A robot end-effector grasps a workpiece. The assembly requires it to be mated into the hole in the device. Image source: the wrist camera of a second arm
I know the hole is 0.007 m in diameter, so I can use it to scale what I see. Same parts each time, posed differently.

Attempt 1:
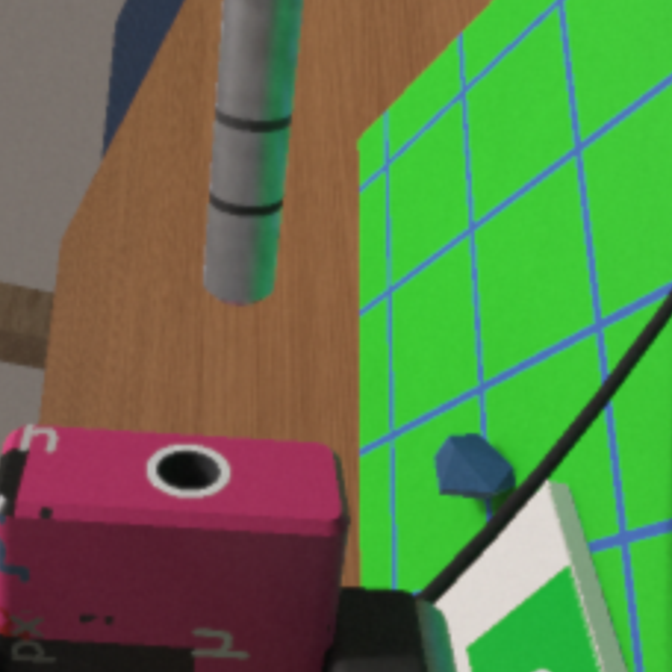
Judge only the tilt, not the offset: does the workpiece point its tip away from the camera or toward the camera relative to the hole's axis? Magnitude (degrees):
0°

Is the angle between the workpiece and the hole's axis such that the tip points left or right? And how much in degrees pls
0°
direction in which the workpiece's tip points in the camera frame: [-0.07, 0.91, 0.41]

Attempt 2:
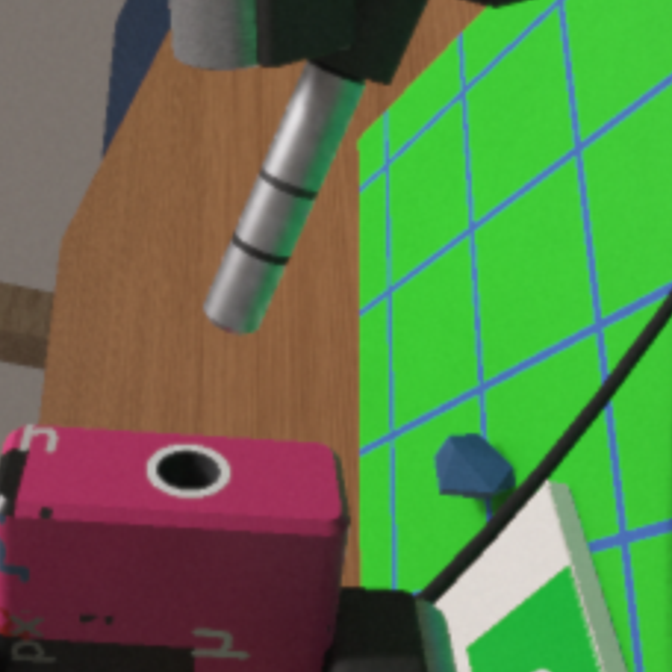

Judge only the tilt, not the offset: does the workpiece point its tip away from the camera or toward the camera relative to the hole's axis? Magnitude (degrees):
toward, 7°

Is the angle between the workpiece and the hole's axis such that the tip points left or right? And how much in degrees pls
left, 17°
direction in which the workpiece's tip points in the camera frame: [-0.36, 0.89, 0.29]

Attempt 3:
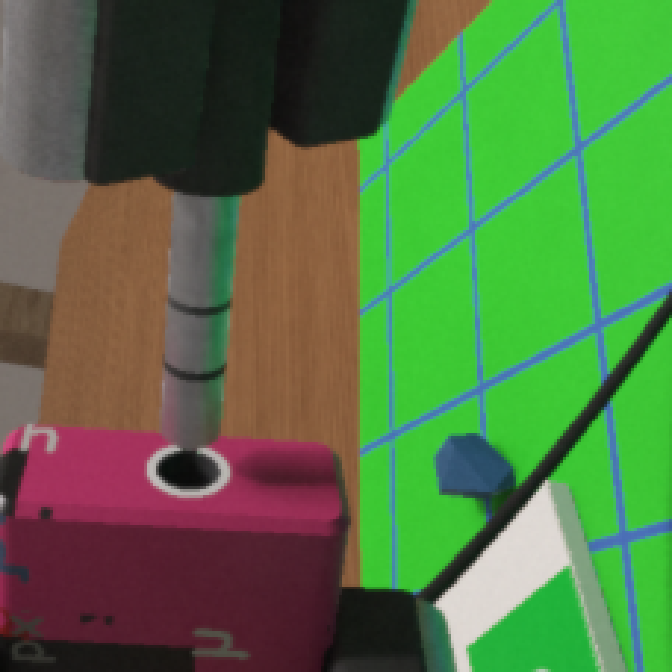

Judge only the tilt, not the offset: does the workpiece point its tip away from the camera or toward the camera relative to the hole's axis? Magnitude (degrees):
0°

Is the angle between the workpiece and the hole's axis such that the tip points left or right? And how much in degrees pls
0°
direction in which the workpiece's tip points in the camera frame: [-0.06, 0.91, 0.41]

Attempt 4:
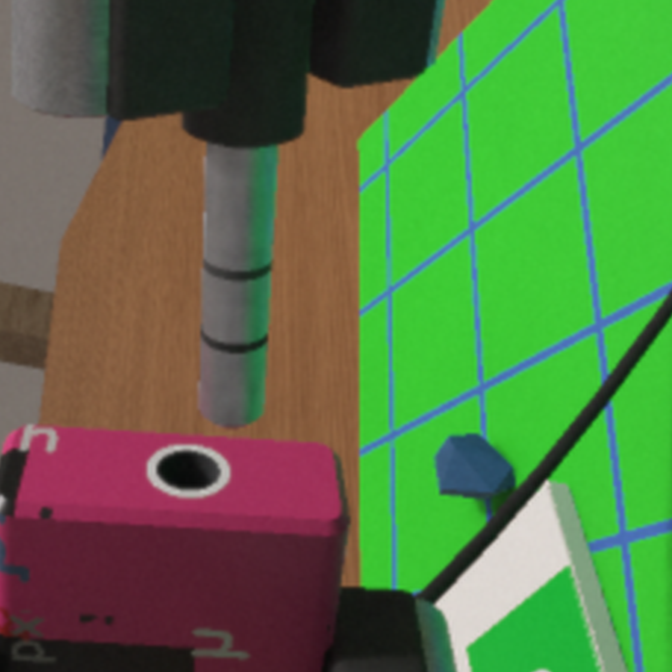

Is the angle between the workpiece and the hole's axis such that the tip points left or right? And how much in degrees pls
right, 2°
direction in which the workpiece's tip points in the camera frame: [-0.02, 0.91, 0.41]

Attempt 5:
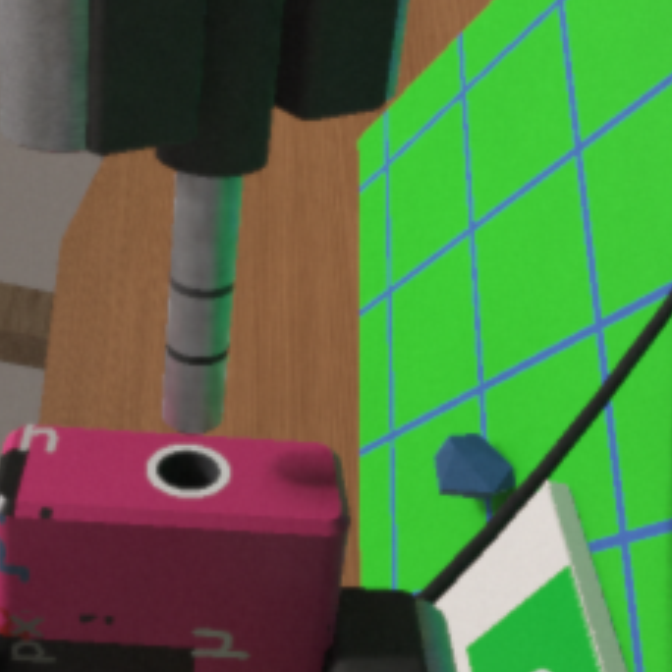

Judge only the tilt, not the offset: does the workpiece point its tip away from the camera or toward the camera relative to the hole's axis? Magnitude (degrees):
0°

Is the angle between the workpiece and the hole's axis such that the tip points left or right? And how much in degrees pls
0°
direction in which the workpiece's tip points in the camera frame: [-0.07, 0.91, 0.41]

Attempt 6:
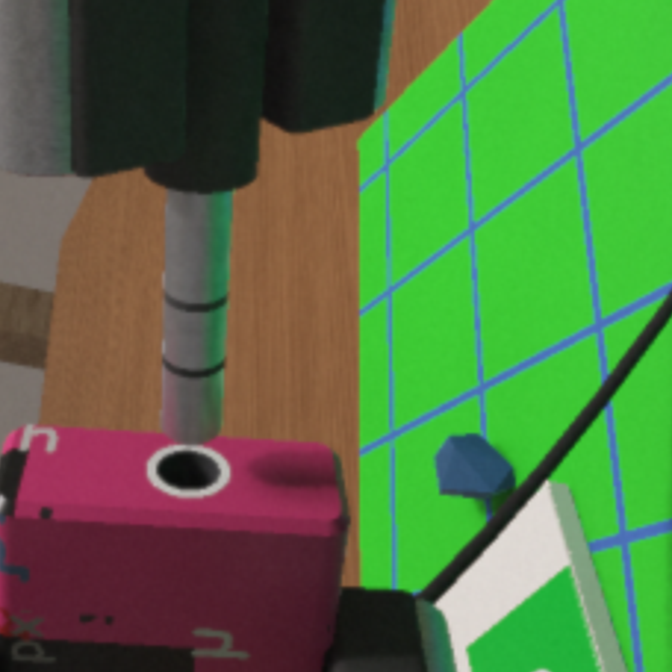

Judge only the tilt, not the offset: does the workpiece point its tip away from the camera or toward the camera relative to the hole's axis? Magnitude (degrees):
away, 1°

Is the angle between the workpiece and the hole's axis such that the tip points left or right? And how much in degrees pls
right, 2°
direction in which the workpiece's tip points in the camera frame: [-0.04, 0.90, 0.43]
